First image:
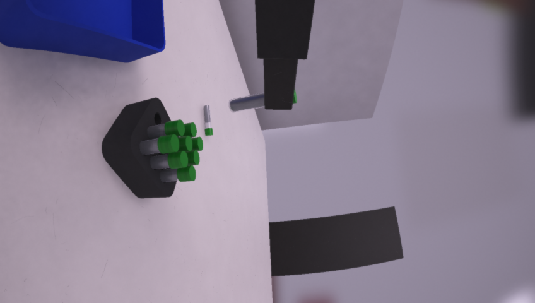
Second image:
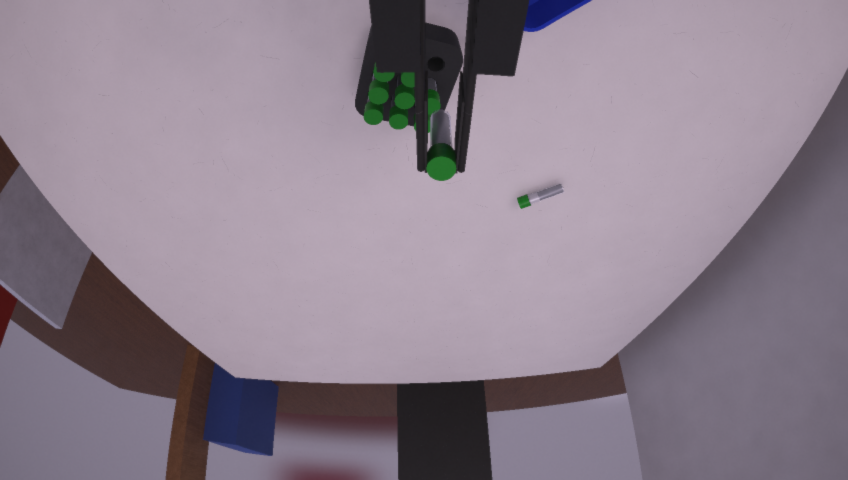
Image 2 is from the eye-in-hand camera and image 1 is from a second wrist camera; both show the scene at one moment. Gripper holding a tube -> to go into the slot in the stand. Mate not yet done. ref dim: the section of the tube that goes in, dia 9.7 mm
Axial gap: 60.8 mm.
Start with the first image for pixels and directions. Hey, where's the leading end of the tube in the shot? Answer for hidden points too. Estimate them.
(231, 106)
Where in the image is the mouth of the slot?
(158, 119)
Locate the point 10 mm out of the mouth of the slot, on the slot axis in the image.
(169, 117)
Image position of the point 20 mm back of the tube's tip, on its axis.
(258, 100)
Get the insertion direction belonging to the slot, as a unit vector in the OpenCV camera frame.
[-0.99, 0.11, 0.12]
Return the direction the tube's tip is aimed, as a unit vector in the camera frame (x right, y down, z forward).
[-0.96, 0.12, 0.27]
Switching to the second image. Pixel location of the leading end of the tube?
(440, 117)
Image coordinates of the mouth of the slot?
(435, 64)
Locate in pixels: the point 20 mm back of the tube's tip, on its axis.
(440, 137)
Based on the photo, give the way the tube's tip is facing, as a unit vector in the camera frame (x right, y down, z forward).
[0.03, -0.71, 0.71]
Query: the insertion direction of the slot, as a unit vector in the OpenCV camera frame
[-0.03, -0.80, 0.60]
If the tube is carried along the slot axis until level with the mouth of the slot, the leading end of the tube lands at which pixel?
(433, 62)
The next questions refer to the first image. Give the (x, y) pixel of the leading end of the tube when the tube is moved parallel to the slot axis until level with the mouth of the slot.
(157, 119)
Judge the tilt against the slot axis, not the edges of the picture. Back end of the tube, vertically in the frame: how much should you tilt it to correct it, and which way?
3°, down
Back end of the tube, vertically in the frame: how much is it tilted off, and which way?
3°, up
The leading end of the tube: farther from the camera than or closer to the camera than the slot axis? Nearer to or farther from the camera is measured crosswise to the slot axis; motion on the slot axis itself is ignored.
closer
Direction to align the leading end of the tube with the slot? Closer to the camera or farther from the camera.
farther
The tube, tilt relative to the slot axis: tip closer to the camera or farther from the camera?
farther
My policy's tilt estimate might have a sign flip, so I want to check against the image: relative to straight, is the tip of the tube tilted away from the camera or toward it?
The tip is tilted away from the camera.
